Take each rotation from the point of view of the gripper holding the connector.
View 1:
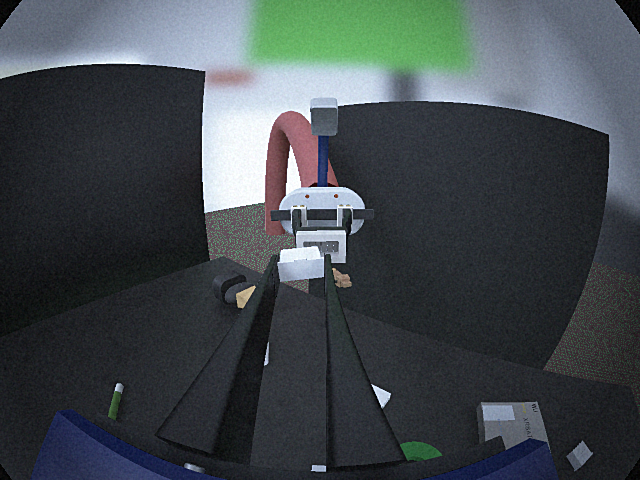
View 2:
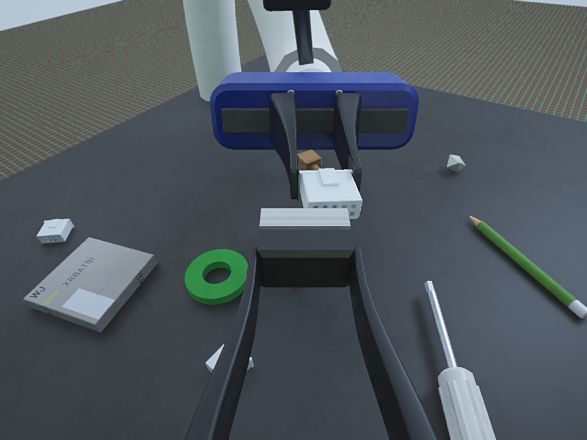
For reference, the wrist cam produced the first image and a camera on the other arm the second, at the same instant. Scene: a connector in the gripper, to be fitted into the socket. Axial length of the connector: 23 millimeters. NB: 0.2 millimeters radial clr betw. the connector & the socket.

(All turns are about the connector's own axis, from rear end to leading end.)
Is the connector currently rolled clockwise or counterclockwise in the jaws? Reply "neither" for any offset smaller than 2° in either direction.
counterclockwise
